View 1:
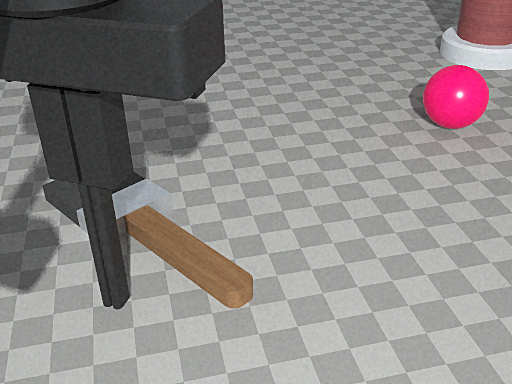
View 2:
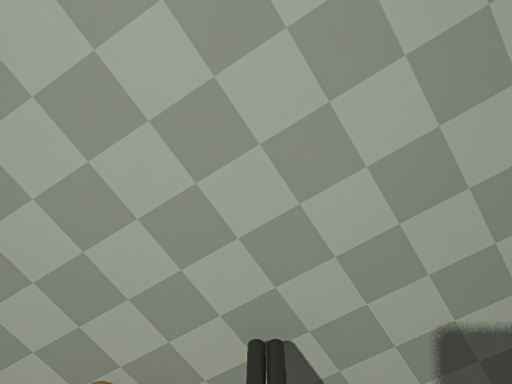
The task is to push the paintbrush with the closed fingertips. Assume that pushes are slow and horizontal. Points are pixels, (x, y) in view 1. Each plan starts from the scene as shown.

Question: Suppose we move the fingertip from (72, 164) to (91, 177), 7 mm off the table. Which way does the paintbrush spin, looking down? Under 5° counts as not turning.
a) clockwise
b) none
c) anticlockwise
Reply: b

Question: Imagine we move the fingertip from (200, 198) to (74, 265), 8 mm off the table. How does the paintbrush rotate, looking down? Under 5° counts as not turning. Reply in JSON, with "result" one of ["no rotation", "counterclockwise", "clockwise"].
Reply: {"result": "clockwise"}

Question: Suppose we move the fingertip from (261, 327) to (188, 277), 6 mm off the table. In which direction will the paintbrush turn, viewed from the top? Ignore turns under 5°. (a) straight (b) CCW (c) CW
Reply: a

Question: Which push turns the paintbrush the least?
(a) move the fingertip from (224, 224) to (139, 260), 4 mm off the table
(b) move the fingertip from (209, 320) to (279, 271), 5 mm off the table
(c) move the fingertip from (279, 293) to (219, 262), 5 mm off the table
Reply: (c)

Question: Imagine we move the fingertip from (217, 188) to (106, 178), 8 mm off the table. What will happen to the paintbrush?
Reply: It slides, and turns counterclockwise by about 10° (seen from above).

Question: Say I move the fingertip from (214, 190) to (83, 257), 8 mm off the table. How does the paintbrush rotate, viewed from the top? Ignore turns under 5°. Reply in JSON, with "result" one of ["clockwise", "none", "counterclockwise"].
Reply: {"result": "clockwise"}
